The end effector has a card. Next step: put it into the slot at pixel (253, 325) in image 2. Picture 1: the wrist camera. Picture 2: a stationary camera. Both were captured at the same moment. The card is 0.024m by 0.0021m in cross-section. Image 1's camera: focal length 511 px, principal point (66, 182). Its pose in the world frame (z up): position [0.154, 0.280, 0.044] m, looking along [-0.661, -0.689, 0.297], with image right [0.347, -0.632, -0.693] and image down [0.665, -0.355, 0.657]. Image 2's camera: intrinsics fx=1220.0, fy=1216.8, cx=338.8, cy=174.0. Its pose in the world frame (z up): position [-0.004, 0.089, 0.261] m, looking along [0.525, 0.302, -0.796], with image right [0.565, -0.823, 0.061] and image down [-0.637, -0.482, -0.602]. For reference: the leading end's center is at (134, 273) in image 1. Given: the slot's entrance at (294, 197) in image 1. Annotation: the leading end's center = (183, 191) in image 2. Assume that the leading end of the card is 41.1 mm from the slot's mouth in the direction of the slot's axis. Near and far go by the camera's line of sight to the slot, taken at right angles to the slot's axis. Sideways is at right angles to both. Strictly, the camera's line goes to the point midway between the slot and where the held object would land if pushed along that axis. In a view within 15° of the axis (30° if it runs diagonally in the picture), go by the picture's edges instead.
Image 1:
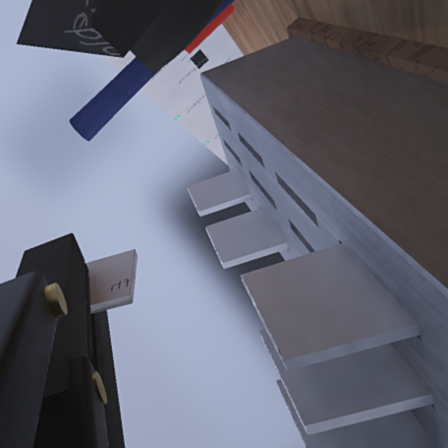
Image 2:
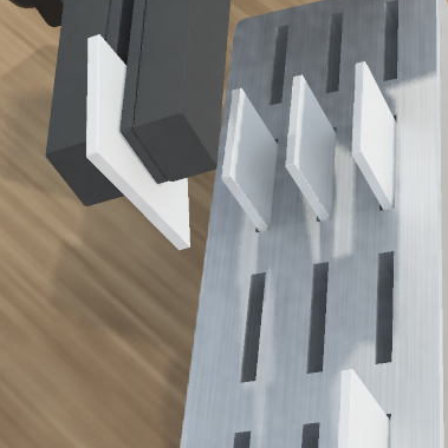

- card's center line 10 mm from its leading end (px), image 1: (95, 284)
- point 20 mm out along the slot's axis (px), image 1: (211, 225)
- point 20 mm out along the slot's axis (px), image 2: (211, 274)
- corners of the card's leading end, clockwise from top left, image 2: (176, 139), (186, 136), (190, 247), (179, 250)
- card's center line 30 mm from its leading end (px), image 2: (98, 99)
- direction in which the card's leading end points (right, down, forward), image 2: [0.35, 0.50, 0.79]
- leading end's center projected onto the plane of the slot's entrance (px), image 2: (271, 306)
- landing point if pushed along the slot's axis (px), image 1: (305, 218)

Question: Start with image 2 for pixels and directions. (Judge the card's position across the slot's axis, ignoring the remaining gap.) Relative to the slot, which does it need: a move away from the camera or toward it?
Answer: toward

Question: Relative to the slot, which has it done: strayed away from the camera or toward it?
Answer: away

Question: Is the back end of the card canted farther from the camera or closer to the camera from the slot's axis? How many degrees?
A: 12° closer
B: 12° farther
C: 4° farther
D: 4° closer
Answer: D

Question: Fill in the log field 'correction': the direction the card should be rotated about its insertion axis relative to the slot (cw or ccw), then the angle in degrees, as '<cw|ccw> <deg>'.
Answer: cw 7

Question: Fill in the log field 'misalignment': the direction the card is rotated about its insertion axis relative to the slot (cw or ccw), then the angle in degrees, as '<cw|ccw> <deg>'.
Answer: ccw 7

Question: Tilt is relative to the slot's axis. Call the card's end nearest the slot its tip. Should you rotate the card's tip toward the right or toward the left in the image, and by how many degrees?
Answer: Toward the left, 3°
